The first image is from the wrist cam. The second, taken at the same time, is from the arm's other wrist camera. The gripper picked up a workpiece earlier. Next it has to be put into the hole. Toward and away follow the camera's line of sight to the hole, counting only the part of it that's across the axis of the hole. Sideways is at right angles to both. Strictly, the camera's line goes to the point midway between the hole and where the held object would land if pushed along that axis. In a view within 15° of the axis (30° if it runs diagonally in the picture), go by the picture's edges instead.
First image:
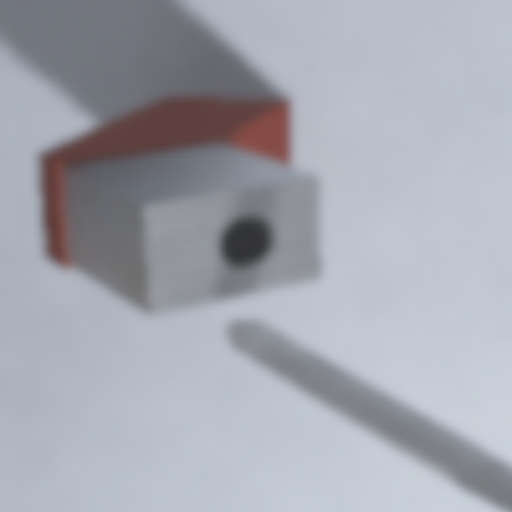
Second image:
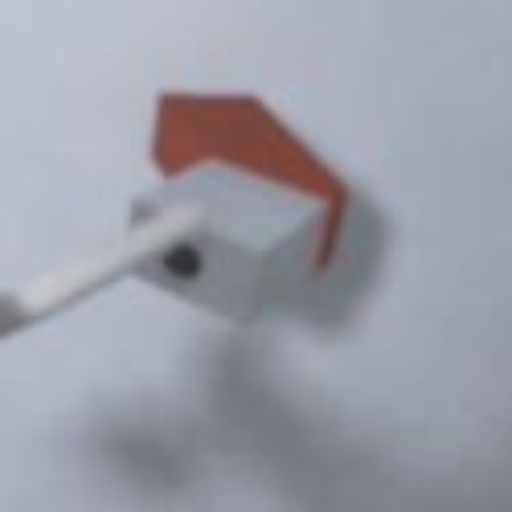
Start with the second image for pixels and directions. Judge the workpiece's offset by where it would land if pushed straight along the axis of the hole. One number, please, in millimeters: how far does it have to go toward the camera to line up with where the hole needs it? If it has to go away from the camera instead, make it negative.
-14.9 mm
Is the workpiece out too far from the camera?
No
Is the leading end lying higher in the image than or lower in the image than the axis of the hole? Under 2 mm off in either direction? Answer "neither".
higher
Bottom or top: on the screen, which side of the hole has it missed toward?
top
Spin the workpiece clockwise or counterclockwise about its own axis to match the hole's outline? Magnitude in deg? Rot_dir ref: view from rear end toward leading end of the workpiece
Can't tell exactly from this view: probably between 6° clockwise and 22° counterclockwise. I'd look again from closer, or from another side.
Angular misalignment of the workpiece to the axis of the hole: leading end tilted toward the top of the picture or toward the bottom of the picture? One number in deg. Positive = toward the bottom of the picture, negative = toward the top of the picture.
+1
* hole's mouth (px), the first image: (246, 241)
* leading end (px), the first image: (237, 329)
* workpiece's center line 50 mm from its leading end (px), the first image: (396, 424)
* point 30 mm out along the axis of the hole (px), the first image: (335, 280)
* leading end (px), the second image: (200, 213)
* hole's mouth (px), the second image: (181, 260)
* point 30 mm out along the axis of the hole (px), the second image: (112, 303)
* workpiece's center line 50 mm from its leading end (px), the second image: (75, 280)
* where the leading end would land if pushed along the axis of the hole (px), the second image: (207, 209)
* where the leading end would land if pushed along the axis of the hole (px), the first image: (229, 324)
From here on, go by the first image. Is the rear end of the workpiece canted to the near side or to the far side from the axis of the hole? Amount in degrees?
far side, 1°
